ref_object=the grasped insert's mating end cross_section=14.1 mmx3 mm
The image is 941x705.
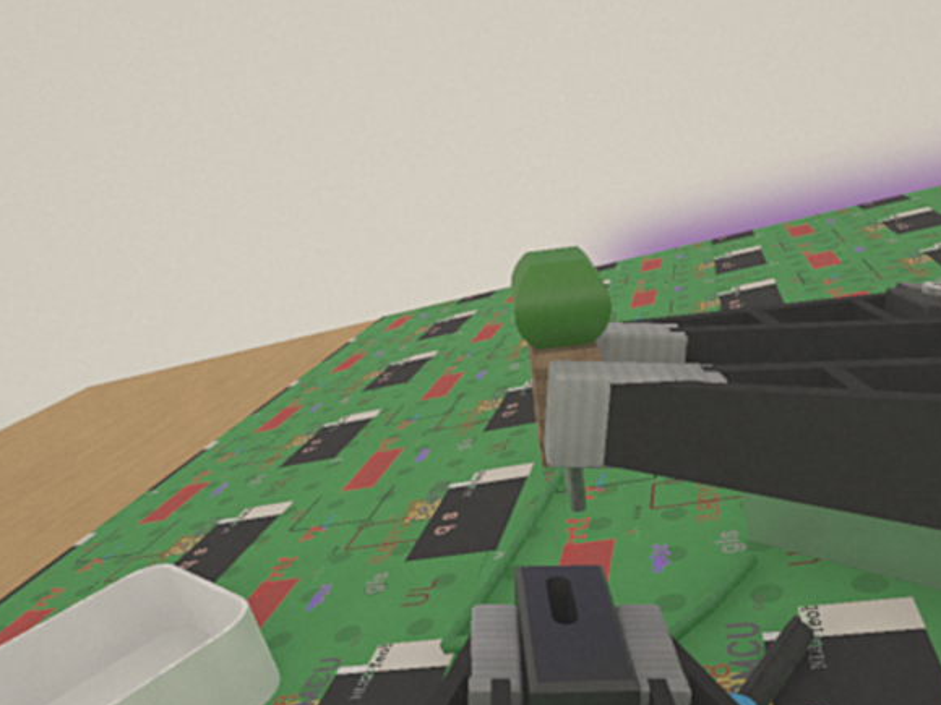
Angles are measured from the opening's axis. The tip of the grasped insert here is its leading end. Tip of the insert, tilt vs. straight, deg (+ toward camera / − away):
-2.7°

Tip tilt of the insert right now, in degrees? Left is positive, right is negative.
-6.8°

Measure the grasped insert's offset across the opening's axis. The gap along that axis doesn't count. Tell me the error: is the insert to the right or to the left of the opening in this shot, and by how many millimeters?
To the right, 1.7 millimeters

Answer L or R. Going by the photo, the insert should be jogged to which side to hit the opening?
L

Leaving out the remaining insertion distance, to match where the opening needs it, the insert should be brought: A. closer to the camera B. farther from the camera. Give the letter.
A

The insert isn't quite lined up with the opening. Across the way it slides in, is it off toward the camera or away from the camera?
away

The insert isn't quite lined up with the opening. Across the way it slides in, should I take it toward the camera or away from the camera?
toward
